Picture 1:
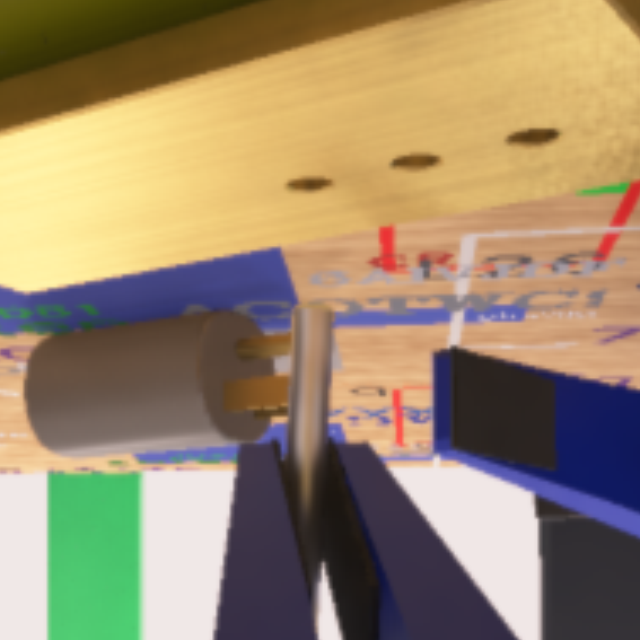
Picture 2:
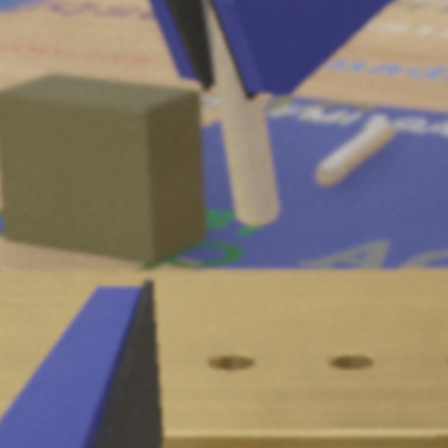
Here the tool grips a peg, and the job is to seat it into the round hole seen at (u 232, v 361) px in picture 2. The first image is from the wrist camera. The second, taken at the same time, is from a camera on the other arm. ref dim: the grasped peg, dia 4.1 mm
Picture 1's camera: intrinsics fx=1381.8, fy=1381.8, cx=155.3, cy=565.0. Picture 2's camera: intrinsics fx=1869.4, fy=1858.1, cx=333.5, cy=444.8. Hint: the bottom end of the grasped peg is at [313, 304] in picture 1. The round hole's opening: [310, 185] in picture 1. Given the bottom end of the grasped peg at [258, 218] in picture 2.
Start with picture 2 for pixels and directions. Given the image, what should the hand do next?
Tilt the peg's rear end 7 degrees right and 5 degrees farther from the camera, pivoting on its tip. Shift the peg 3.0 mm left and 3.8 mm closer to the camera. Then slide it straight in.
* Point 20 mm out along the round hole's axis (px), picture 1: [310, 384]
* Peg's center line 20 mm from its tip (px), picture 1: [303, 512]
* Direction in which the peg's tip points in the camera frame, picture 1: [0.04, -0.99, -0.09]
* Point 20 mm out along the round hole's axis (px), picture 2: [225, 160]
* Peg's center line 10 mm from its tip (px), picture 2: [243, 120]
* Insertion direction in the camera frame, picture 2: [0.01, 0.92, 0.40]
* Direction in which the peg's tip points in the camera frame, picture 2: [0.12, 0.87, 0.48]
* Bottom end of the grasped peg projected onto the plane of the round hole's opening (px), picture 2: [262, 346]
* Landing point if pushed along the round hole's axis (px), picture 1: [313, 169]
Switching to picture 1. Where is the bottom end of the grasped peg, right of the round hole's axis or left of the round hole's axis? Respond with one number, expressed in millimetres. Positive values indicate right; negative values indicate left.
0.4
